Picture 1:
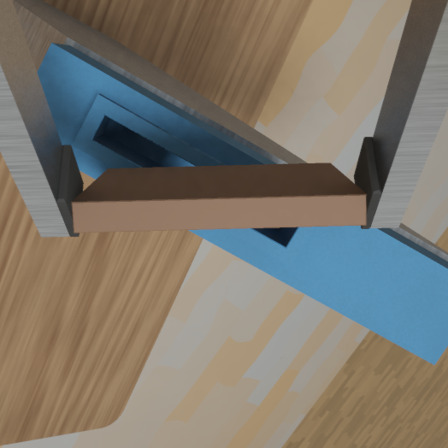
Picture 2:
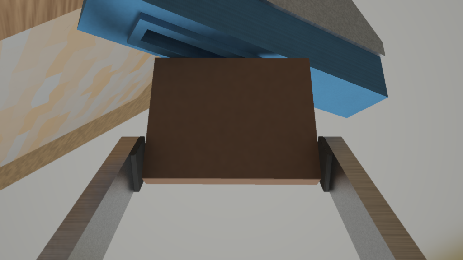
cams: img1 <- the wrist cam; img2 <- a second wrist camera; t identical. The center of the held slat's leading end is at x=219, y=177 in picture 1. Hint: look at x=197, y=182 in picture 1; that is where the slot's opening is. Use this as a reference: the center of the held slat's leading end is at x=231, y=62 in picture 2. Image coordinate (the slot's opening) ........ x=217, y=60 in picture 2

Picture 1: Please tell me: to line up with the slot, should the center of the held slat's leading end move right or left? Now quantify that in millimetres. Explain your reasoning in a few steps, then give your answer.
Leading end at x=219, y=177, slot at x=197, y=182
Gap along the axis ≈ 1.7 mm
Pushed straight in, it lands at x=219, y=176
Its miss has a component of 21.9 px right
Scale that way ≈ 3.77 px/mm
Offset = 21.9 / 3.77 = 5.8 mm
Answer: 5.8 mm left
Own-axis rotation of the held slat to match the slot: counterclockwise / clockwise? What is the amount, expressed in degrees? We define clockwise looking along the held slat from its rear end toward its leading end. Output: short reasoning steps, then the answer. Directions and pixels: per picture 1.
Across its leading end, its midline runs from x=108, y=180 to x=329, y=174
Matched to the slot, that would run from x=121, y=122 to x=313, y=230
So it's rolled about 31° counterclockwise
Answer: 31° clockwise
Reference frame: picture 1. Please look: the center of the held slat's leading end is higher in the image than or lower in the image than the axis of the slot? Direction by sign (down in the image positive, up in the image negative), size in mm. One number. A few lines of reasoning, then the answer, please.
Leading end at x=219, y=177, slot at x=197, y=182
Gap along the axis ≈ 1.7 mm
Pushed straight in, it lands at x=219, y=176
Its miss has a component of 6.5 px up in the image
Scale that way ≈ 3.74 px/mm
Offset = 6.5 / 3.74 = 1.7 mm
Answer: -1.7
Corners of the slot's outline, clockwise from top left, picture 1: x=104, y=115, x=299, y=224, x=286, y=247, x=92, y=139
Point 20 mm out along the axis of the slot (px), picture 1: x=195, y=196
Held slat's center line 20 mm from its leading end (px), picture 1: x=219, y=190
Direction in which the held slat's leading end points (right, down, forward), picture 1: [-0.01, -0.25, 0.97]
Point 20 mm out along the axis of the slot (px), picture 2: x=215, y=106
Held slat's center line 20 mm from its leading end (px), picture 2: x=231, y=108
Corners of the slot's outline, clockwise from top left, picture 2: x=147, y=29, x=282, y=78, x=272, y=85, x=140, y=41
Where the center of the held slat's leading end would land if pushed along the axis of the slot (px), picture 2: x=231, y=58
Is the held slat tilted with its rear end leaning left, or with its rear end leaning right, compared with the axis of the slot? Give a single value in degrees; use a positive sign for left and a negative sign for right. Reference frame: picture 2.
0
